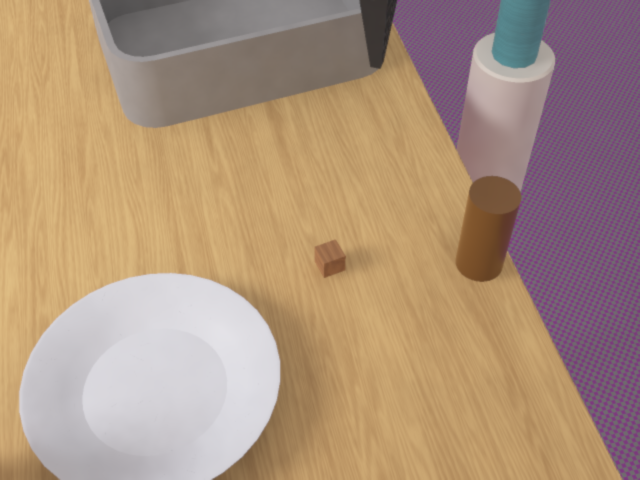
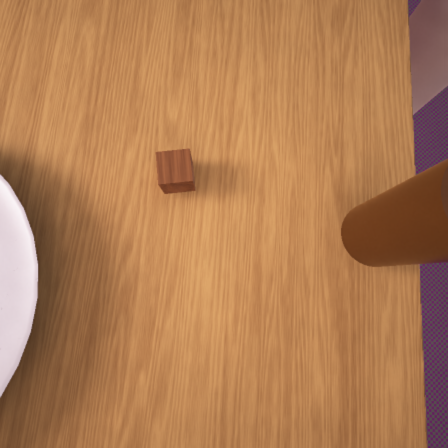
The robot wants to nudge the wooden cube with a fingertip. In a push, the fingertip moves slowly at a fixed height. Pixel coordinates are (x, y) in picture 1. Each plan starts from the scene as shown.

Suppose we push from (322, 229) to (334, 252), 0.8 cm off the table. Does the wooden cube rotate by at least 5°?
Yes

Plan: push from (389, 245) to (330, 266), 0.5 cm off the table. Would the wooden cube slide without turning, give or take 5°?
No.

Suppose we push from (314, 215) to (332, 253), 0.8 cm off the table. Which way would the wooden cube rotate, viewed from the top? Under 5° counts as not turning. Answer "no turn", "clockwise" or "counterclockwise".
clockwise

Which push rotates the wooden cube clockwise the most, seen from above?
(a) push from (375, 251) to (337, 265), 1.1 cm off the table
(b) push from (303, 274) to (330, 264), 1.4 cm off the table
(a)

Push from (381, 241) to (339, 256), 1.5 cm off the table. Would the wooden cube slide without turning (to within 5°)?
No
